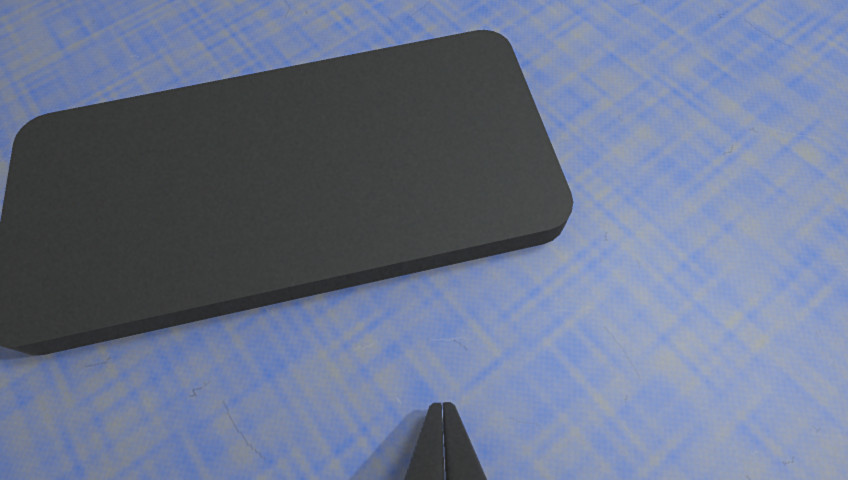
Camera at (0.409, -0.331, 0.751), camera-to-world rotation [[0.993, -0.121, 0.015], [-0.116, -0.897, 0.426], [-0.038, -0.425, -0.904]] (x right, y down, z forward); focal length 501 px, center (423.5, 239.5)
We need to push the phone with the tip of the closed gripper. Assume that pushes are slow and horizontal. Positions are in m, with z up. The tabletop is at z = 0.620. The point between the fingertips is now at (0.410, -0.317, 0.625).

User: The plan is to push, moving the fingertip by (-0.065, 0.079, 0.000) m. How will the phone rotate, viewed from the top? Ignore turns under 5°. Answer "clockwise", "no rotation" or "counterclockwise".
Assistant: clockwise
